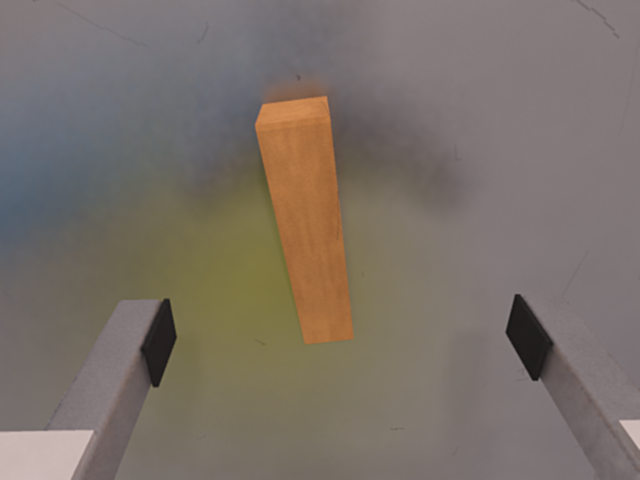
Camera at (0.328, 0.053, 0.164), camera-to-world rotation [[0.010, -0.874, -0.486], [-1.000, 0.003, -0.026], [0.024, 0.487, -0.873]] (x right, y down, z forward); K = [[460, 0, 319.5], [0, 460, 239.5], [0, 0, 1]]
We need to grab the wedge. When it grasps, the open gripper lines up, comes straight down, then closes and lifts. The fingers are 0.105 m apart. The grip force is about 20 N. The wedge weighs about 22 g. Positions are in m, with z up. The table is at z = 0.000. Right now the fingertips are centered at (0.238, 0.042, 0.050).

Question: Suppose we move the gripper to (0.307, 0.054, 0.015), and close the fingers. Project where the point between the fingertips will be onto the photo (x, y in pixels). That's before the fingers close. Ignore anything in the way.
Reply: (305, 64)

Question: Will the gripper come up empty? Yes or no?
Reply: Yes

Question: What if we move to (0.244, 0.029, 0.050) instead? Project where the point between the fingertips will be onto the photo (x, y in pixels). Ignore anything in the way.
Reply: (385, 299)

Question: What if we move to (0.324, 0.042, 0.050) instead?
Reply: (356, 7)

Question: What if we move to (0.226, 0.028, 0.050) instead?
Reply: (385, 344)

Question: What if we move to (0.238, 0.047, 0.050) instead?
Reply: (328, 315)

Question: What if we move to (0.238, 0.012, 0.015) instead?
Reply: (415, 257)

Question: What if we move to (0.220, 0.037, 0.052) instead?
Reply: (356, 363)
